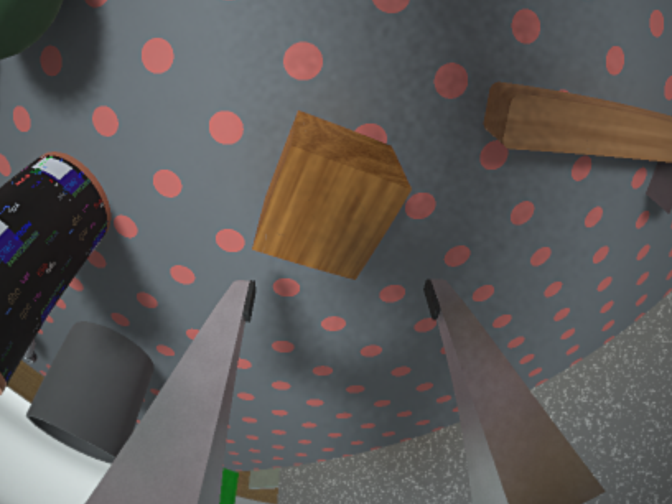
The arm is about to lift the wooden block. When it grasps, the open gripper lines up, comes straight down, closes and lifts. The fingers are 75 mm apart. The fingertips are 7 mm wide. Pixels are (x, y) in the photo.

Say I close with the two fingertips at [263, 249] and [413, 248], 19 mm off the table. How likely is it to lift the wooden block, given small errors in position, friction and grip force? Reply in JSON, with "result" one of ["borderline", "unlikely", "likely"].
{"result": "unlikely"}
